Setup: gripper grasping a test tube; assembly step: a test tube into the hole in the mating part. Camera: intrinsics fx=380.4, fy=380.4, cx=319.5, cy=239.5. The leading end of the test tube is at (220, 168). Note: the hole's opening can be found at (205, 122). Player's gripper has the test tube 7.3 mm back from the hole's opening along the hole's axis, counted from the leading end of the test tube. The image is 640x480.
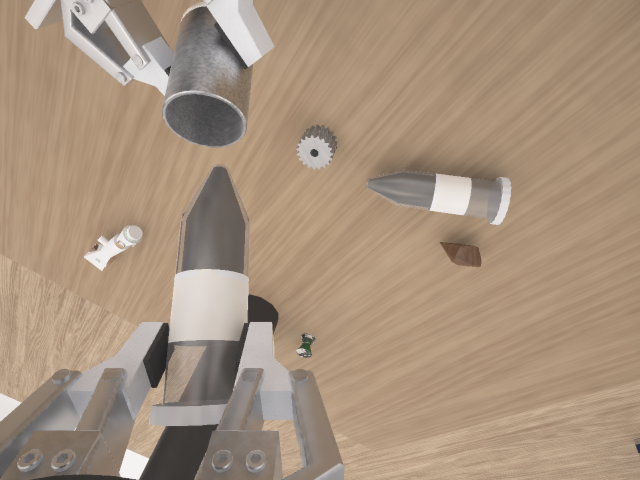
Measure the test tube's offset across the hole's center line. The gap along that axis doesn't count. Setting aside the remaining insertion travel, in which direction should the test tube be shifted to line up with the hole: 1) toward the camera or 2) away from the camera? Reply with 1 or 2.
1
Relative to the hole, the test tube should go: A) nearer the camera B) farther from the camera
A
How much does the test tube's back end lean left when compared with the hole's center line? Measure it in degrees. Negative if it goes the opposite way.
-3
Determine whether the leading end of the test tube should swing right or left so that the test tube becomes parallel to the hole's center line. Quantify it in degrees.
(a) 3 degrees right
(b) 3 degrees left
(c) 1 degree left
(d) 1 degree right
a
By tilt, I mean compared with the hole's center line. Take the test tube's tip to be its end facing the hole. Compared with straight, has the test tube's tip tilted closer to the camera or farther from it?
Closer to the camera.
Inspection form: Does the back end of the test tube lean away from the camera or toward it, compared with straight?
The back end leans 3° away from the camera.
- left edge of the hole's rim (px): (165, 113)
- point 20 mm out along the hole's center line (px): (198, 164)
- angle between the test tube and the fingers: 41 degrees
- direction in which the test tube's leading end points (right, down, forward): [-0.03, -0.94, 0.34]
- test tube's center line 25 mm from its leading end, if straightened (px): (213, 219)
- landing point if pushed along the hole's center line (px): (221, 154)
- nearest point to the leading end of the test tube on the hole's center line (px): (203, 137)
